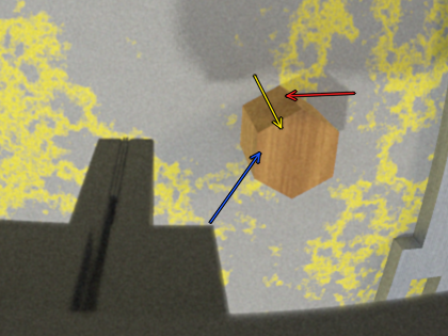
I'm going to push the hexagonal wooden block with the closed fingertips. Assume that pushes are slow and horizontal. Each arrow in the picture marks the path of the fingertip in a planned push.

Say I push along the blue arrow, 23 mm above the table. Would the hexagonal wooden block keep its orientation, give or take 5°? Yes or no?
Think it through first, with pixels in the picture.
The push goes from (210, 222) to (259, 153).
In the picture, it goes mostly up.
The center of mass is at (286, 139).
The push's line passes left of the center of mass.
Pushing up, left of the center of mass, turns it clockwise.
Answer: No
